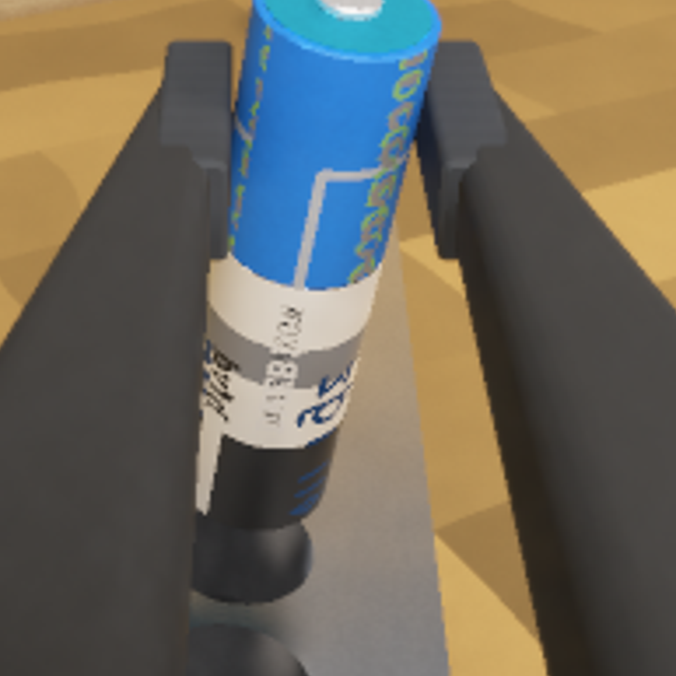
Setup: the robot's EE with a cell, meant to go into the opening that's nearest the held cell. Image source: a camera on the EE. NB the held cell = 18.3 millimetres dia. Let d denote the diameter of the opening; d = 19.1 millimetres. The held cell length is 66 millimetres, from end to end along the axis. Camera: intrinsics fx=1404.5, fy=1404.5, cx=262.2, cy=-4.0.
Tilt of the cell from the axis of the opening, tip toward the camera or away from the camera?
Away
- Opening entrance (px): x=237, y=545
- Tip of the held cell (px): x=250, y=469
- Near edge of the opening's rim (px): x=228, y=603
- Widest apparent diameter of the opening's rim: 155 px
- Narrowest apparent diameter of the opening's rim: 111 px
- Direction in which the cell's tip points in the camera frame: [-0.15, 0.85, 0.50]
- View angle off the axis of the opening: 48°
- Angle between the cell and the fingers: 83°
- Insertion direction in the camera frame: [-0.13, 0.92, 0.36]
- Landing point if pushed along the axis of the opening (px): x=237, y=551
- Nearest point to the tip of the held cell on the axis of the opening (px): x=250, y=462
